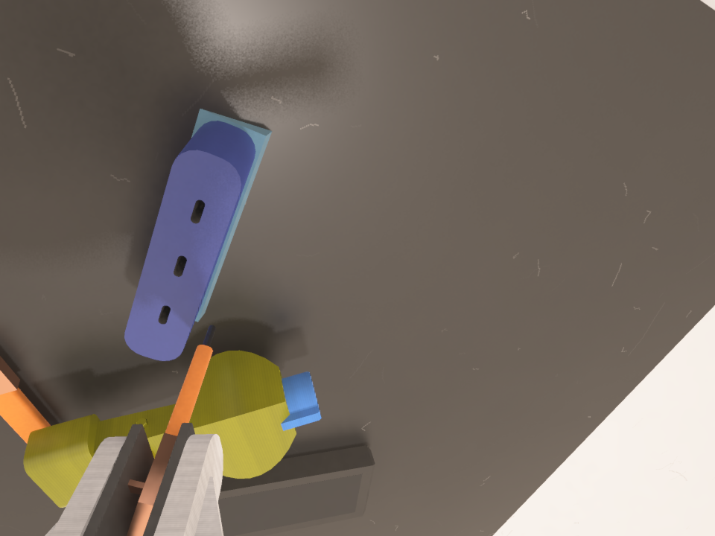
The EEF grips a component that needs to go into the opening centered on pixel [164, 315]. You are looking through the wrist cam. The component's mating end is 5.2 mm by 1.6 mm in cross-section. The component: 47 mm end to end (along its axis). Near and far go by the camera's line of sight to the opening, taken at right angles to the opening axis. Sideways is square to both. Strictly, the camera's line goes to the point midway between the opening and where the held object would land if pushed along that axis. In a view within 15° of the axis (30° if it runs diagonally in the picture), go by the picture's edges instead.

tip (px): (210, 333)
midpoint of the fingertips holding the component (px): (169, 445)
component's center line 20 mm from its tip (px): (187, 397)
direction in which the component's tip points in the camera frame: [-0.01, -0.52, 0.85]
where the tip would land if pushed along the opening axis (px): (211, 330)
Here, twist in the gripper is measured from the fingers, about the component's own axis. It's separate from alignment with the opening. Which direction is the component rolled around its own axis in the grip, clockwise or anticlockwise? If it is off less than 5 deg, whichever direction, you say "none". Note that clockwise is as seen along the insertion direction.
clockwise
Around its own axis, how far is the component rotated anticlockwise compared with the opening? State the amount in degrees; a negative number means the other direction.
+1.1
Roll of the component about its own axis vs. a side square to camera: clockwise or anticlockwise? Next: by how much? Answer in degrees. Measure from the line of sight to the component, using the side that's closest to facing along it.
0.2 deg clockwise
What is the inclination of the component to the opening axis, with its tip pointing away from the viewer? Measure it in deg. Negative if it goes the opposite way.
0.0
